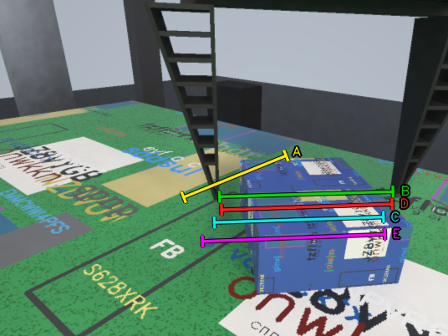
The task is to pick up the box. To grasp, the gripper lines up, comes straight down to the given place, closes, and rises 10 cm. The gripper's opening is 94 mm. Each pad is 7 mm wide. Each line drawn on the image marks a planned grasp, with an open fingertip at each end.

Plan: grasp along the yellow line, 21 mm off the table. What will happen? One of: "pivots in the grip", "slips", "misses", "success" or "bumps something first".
slips
